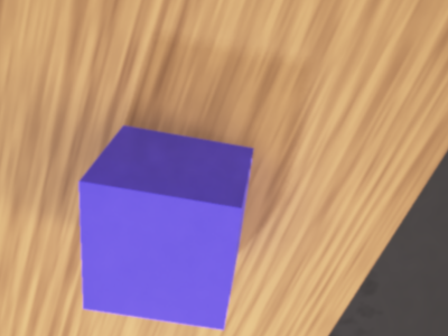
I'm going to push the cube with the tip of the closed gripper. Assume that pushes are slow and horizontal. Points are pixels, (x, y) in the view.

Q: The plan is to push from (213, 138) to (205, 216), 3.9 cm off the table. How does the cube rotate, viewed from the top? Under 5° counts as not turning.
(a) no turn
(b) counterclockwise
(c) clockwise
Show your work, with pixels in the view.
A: In the view, it goes mostly down.
The center of mass is at (172, 224). Projected to the push's height, it's at (168, 234).
The push's line passes right of the center of mass.
Pushing down, right of the center of mass, turns it clockwise.
Answer: c
